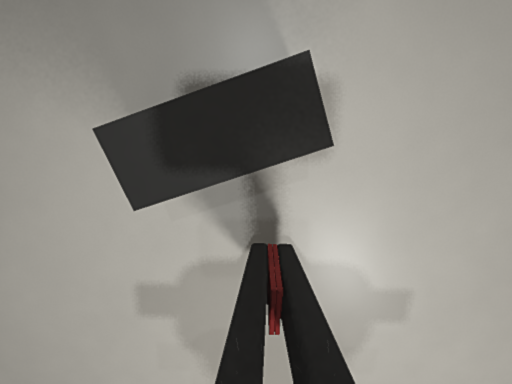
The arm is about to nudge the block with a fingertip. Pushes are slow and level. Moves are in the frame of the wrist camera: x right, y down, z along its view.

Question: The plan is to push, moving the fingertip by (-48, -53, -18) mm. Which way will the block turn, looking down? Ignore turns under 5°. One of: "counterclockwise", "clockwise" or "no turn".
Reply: clockwise

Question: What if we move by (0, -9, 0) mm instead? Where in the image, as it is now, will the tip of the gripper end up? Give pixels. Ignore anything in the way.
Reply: (271, 245)

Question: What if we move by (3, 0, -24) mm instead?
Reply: (279, 275)

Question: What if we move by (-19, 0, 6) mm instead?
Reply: (235, 259)

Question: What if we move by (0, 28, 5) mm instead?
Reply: (270, 312)

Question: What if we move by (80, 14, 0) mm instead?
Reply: (425, 290)

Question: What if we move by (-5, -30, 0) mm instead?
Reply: (262, 204)

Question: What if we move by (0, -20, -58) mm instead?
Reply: (278, 242)
